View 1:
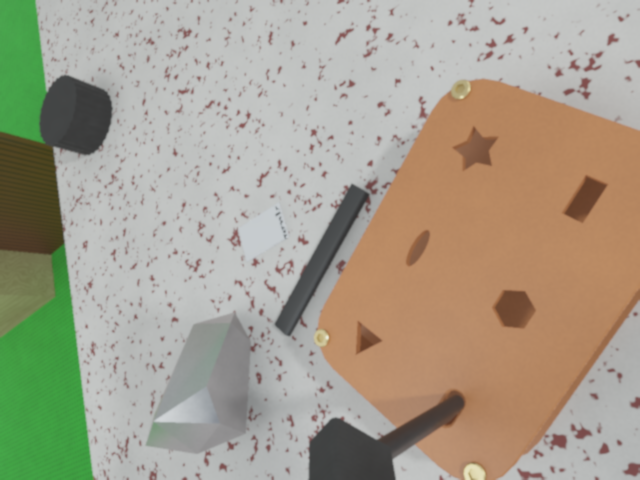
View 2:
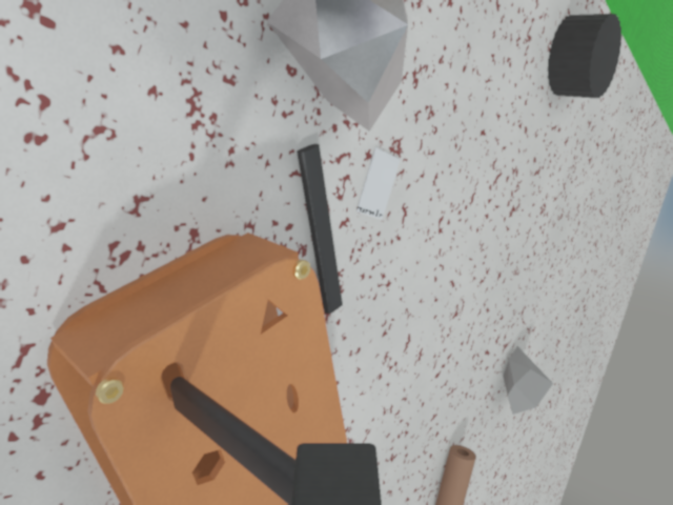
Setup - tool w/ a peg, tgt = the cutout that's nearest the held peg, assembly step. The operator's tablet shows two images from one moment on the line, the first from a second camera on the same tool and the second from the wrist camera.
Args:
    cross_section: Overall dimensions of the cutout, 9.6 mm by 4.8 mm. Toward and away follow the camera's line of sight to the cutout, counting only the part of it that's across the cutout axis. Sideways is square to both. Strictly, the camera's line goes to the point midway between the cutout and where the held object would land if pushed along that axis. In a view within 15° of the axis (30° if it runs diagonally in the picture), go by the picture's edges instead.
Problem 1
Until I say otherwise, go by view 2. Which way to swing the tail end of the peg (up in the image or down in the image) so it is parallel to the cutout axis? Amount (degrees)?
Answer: 1° down
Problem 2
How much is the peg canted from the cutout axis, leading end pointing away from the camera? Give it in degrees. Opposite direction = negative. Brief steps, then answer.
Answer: Leading end at [179, 393]
30 mm back along its center line: [256, 454]
If it were straight, that would be at [263, 465]
The difference has a component of 11.3 px toward the camera
At about 3.31 px/mm, that's 11.3 / 3.31 = 3.4 mm
Its tail end leans asin(3.4 / 30) = 7° that way, so its leading end points away from the camera
Answer: 7
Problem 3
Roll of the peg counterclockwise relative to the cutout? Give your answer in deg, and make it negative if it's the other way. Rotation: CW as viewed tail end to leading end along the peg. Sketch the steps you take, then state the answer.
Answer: Across its leading end, its midline runs from [172, 397] to [187, 390]
Matched to the cutout, that would run from [172, 398] to [186, 388]
So it's rolled about 11° clockwise
Answer: -11
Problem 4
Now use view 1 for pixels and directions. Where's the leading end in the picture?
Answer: [450, 408]
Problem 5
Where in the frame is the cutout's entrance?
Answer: [449, 408]
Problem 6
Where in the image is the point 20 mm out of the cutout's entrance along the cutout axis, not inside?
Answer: [414, 422]
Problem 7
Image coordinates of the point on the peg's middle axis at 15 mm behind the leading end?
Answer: [422, 426]
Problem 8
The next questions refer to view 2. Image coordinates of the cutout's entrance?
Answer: [175, 381]
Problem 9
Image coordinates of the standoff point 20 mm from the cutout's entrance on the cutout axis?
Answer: [226, 424]
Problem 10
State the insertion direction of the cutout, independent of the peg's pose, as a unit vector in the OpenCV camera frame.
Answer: [-0.71, -0.26, 0.65]
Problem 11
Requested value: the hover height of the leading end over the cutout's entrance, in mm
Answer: 2.7
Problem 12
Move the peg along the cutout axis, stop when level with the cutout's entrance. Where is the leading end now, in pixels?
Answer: [173, 388]
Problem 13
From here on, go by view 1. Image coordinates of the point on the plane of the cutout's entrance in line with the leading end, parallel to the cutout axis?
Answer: [455, 406]
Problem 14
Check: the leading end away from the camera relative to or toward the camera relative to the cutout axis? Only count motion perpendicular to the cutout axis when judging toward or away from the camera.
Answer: toward
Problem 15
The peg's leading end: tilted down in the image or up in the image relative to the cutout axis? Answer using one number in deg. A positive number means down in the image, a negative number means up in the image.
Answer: -4
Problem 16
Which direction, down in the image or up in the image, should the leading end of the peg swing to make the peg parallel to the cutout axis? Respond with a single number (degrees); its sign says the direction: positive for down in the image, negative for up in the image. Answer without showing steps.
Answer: 4
